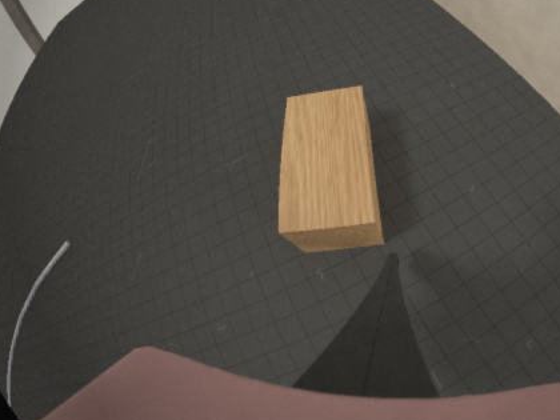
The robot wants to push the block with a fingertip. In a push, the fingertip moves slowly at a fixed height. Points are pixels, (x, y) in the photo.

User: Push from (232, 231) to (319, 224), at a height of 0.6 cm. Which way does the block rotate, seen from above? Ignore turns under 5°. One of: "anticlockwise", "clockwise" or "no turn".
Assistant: anticlockwise
